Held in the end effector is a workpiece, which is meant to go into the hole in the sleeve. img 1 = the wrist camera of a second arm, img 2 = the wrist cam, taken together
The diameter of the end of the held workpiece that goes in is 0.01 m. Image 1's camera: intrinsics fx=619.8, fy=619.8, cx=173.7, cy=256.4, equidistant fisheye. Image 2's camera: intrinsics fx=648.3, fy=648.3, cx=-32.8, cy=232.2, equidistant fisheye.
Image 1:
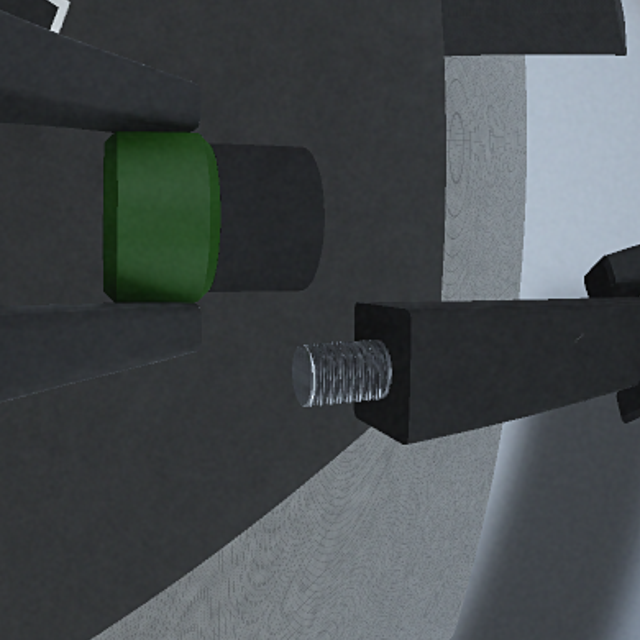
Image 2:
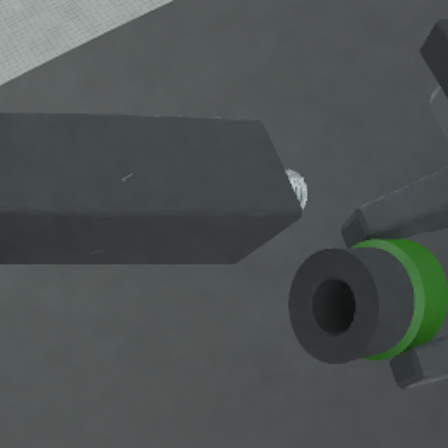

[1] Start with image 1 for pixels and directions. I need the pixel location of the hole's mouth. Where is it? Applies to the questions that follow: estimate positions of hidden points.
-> (299, 218)
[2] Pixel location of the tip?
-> (301, 375)
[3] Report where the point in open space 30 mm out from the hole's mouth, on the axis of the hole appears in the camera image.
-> (463, 222)
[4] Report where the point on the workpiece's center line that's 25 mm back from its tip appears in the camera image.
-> (440, 362)
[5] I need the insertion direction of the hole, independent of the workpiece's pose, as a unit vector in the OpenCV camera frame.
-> [-0.99, 0.00, -0.12]
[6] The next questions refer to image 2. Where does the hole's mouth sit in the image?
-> (331, 306)
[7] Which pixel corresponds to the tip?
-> (289, 194)
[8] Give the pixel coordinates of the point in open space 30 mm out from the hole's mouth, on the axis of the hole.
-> (225, 320)
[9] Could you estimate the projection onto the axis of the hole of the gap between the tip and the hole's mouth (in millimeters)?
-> 0.3 mm
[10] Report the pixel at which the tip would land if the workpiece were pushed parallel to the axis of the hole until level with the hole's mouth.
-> (290, 194)
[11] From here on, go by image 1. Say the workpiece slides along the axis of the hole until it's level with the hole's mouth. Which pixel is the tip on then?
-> (299, 376)
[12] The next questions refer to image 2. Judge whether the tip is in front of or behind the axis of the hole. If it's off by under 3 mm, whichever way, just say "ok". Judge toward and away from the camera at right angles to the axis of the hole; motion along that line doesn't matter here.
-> Behind
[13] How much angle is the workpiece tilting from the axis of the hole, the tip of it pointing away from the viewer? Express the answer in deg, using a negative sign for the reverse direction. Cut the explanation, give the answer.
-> 0
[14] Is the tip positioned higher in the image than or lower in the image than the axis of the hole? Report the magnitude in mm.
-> Higher, 21.9 mm
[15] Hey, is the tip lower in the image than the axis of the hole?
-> No
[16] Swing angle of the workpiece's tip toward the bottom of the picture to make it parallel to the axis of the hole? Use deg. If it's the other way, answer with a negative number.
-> 1
